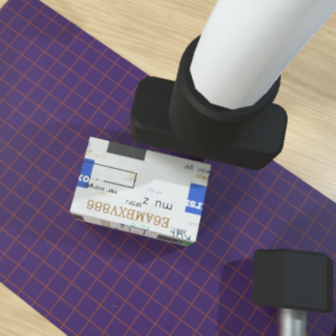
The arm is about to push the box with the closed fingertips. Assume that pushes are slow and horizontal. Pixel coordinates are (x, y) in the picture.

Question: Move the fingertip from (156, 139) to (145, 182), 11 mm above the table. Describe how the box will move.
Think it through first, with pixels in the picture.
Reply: In the picture, it goes mostly down.
The center of mass is at (140, 193).
The push's line passes through the center of mass.
Pushing down, through the center of mass, slides it with almost no turn.
Answer: It slides along with almost no turn.
